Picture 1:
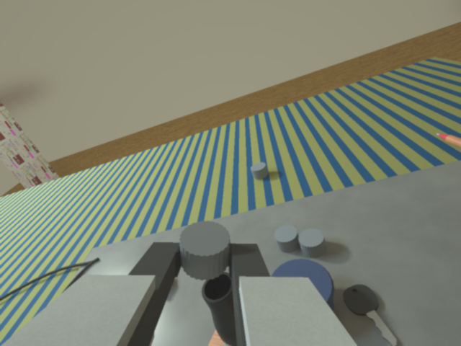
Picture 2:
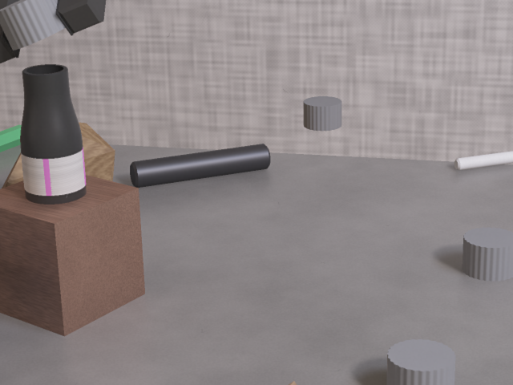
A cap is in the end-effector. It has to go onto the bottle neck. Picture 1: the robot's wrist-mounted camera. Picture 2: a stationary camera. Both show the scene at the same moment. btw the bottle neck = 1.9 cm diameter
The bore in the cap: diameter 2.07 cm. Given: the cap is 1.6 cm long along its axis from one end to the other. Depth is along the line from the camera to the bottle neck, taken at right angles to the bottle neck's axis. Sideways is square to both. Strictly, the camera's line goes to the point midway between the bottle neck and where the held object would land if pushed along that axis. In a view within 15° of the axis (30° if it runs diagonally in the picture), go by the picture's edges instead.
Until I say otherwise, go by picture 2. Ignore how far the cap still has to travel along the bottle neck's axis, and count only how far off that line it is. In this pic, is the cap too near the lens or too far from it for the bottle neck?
Too near

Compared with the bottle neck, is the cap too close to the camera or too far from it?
Too close

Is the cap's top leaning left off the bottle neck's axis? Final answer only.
yes

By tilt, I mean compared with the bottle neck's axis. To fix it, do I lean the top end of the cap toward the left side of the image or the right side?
Right side

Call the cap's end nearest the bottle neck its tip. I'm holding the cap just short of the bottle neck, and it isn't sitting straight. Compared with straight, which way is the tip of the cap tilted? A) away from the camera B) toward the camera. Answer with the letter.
B
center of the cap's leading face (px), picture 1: (205, 260)
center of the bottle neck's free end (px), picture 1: (217, 286)
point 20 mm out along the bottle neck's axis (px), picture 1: (203, 261)
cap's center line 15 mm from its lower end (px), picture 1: (205, 239)
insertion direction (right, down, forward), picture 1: [0.33, 0.82, 0.47]
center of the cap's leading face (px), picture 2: (41, 37)
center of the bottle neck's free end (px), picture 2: (45, 69)
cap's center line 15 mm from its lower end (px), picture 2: (24, 3)
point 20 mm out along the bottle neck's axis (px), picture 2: (40, 22)
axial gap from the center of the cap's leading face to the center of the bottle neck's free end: 14.9 mm
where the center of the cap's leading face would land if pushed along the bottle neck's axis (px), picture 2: (44, 72)
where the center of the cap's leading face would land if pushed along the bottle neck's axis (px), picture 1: (215, 278)

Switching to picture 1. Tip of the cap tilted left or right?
Left
